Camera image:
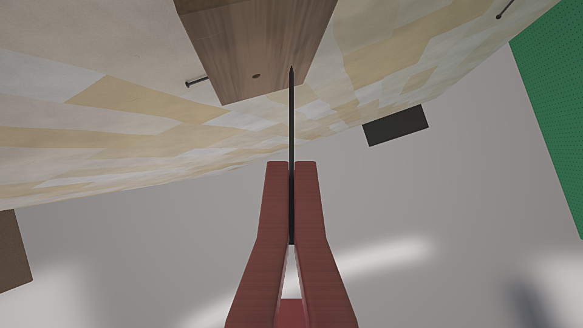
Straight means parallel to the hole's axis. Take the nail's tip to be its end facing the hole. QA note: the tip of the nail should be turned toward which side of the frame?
Left
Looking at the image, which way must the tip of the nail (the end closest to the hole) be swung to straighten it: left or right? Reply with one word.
left
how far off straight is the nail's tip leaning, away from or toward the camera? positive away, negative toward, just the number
+2°
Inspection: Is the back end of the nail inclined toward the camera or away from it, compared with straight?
The back end is inclined 2° toward the camera.
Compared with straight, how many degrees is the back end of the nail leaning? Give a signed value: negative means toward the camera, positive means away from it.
-2°
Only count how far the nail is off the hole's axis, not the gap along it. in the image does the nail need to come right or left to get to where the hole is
left
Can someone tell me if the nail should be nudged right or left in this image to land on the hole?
It should be nudged left.
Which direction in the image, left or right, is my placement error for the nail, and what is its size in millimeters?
Right, 16.2 mm
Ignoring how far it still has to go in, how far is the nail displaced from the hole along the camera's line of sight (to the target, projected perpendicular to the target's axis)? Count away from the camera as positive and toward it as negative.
-6.2 mm
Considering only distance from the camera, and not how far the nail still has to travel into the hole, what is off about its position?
It is too close to the camera
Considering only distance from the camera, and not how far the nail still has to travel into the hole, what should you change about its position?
Move it farther from the camera
